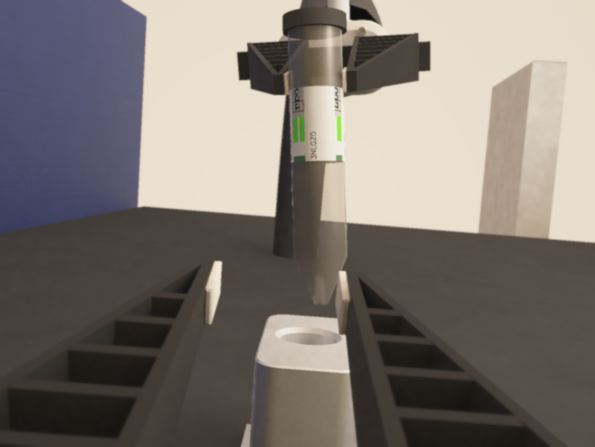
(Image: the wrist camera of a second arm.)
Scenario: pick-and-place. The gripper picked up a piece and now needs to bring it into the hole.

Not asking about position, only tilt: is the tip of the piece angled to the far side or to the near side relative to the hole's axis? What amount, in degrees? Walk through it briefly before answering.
If it were straight, the piece would be seen about 78° from end-on
It's seen about 81° from end-on
Its top leans 81 - 78 = 3° to the far side, so its tip points to the near side
Final answer: 3° to the near side
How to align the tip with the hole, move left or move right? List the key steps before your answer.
Tip at (321, 304), hole at (308, 335)
Gap along the axis ≈ 13.4 mm
Pushed straight in, it lands at (319, 335)
Its miss has a component of 10.8 px right
Scale that way ≈ 2.4 px/mm
Offset = 10.8 / 2.4 = 4.5 mm
Final answer: left
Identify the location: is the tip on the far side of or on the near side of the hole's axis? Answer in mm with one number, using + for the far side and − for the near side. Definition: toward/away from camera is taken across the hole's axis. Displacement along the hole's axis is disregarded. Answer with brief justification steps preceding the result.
Tip at (321, 304), hole at (308, 335)
Gap along the axis ≈ 13.4 mm
Pushed straight in, it lands at (319, 335)
Its miss has a component of 0.9 px to the far side
Scale that way ≈ 0.62 px/mm
Offset = 0.9 / 0.62 = 1.5 mm
Final answer: 1.5
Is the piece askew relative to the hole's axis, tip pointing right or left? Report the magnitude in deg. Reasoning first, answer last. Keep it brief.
Tip at (321, 304)
50 mm back along its center line: (318, 183)
If it were straight, that would be at (330, 184)
The difference has a component of 12.1 px left
At about 2.43 px/mm, that's 12.1 / 2.43 = 5.0 mm
Its top leans asin(5.0 / 50) = 6° that way, so its tip points right
Final answer: 6° right
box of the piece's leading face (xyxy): [315, 303, 328, 305]
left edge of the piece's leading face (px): (315, 304)
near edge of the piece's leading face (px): (321, 305)
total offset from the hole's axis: 4.7 mm
